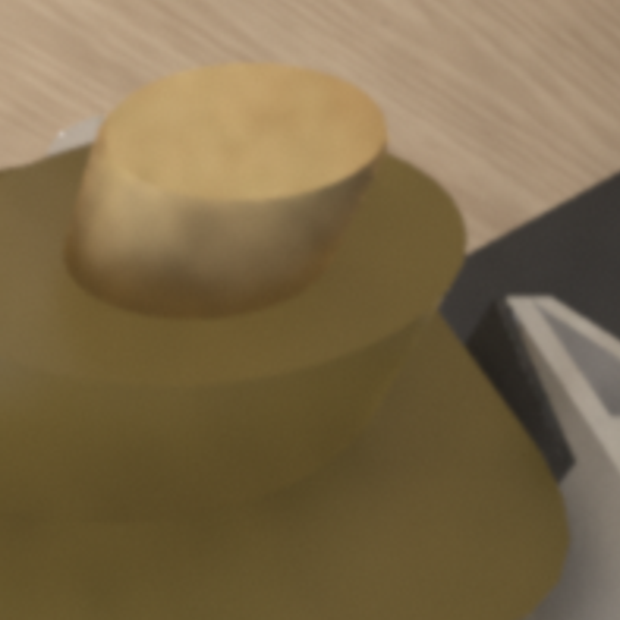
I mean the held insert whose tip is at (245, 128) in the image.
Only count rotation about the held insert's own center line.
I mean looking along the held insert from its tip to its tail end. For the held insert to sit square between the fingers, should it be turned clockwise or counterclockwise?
Clockwise
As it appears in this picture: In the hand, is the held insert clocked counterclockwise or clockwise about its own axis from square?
Counterclockwise
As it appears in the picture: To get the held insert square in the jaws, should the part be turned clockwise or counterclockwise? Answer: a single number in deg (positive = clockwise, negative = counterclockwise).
14
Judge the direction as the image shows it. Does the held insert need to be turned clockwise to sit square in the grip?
Yes
